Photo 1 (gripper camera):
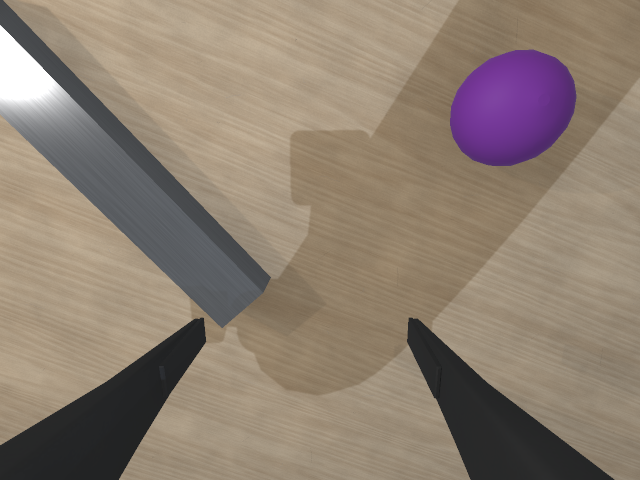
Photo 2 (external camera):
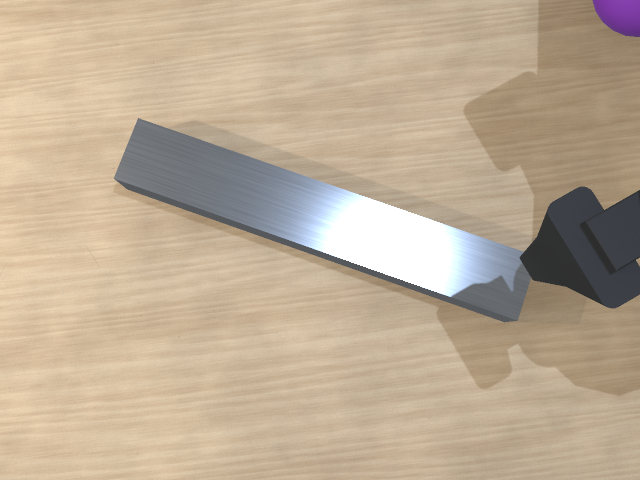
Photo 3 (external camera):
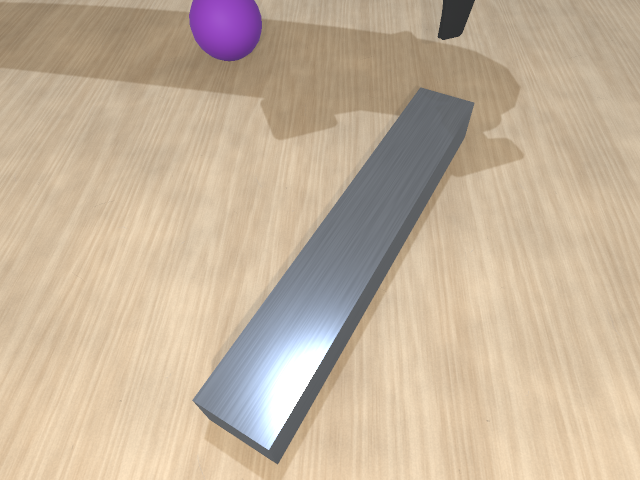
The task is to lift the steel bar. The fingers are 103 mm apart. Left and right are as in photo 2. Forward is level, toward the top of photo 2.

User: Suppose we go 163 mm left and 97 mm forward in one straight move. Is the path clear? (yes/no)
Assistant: yes
